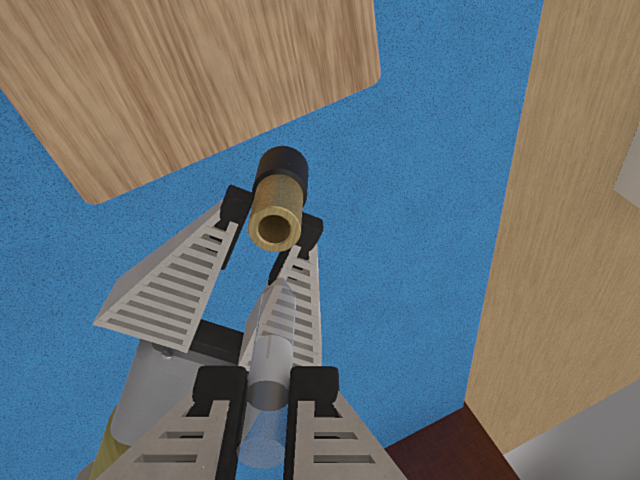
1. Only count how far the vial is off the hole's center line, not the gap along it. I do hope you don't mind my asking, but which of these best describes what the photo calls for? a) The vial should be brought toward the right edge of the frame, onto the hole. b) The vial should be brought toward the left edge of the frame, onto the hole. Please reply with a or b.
b
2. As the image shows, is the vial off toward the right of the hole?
Yes
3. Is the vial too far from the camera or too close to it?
Too close to the camera, by 3.7 mm.
